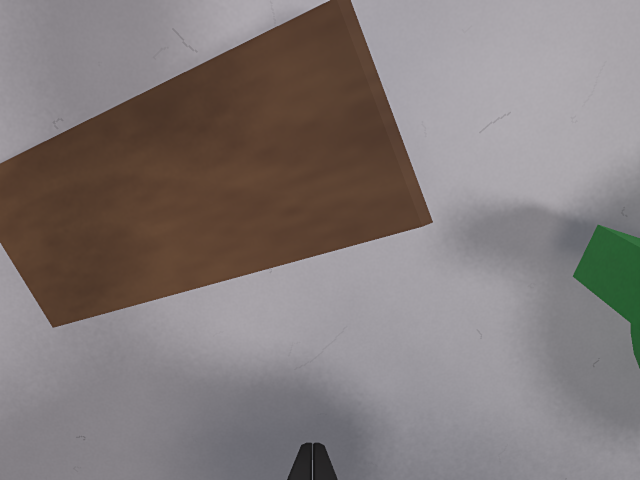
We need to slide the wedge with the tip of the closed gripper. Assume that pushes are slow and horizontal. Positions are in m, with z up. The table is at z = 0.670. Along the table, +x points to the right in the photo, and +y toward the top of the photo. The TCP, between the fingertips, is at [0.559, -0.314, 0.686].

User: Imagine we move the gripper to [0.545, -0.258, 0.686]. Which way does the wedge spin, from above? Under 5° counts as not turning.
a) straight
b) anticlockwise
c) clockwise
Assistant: a

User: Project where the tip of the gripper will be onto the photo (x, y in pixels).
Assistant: [245, 222]

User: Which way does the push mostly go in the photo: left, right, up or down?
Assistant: up

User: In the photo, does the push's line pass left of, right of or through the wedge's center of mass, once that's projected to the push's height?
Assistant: Through it
